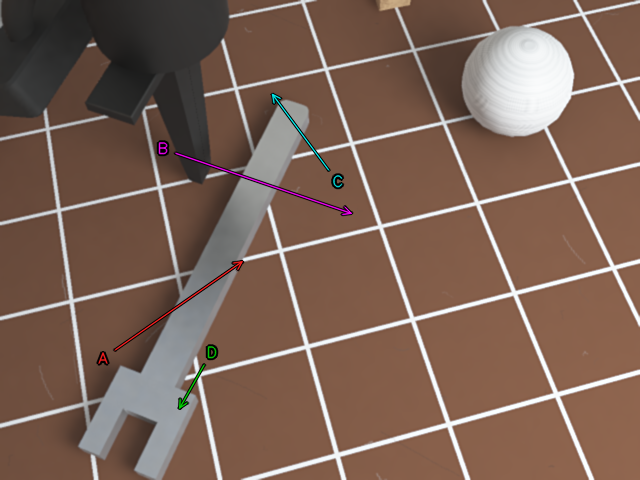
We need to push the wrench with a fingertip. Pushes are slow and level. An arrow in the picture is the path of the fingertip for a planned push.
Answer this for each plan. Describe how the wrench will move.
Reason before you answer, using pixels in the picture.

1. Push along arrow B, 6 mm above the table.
Center of mass: [209, 283]
Path: [175, 153] to [351, 213]
Looking along the push, its line passes 68 mm left of the center of mass.
Pushing on the left turns it clockwise.
Answer: It slides, and turns clockwise by about 30° (seen from above).
